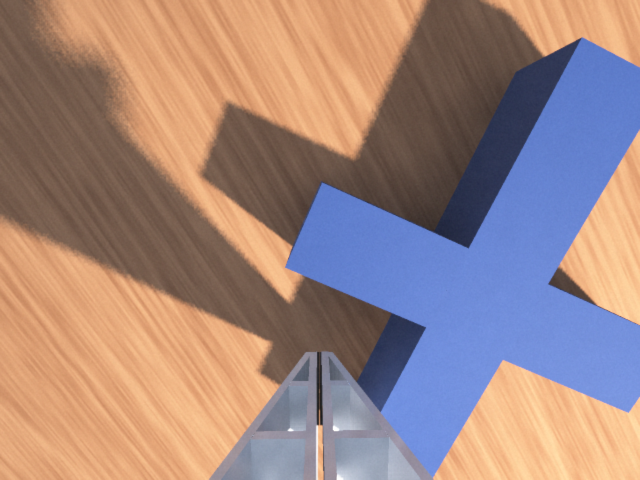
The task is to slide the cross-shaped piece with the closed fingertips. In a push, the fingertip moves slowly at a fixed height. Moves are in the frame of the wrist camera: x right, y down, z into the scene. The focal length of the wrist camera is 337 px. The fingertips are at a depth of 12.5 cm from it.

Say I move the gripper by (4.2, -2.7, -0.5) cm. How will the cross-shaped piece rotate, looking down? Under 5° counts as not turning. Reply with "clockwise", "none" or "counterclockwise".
none

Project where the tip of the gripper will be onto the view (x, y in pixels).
(435, 300)
